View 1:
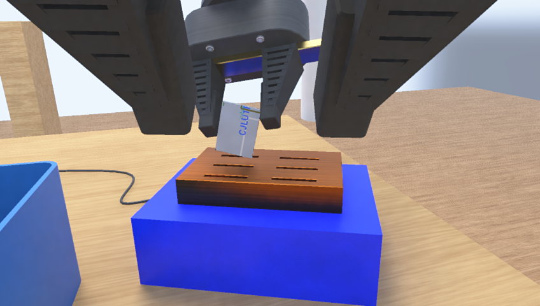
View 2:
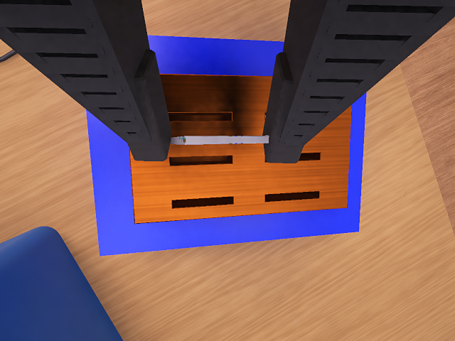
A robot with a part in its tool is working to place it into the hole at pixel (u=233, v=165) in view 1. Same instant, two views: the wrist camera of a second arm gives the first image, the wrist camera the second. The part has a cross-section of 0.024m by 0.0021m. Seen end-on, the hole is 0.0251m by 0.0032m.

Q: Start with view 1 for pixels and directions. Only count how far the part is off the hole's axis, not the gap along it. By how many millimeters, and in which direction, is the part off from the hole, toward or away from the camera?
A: 8.2 mm away from the camera
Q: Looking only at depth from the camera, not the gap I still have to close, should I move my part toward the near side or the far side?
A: Toward the near side.
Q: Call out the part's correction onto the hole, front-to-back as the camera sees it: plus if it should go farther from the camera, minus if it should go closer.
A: -8.2 mm
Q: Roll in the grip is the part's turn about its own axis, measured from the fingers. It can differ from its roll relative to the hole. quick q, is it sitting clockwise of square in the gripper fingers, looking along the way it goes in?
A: no
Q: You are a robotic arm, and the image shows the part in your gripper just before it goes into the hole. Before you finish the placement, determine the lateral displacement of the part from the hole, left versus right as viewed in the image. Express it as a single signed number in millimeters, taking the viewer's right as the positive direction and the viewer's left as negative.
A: +0.7 mm
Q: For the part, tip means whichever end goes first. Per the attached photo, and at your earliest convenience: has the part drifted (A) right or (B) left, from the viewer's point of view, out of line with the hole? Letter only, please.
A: A
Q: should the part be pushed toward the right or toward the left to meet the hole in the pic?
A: toward the left
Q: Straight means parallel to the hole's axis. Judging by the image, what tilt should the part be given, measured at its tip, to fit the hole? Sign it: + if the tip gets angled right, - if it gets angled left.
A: 12°
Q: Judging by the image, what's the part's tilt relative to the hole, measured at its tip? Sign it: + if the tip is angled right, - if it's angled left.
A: -12°
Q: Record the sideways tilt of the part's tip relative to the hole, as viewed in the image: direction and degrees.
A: Left, 12°
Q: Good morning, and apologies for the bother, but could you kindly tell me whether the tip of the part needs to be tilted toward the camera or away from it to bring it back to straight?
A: Toward
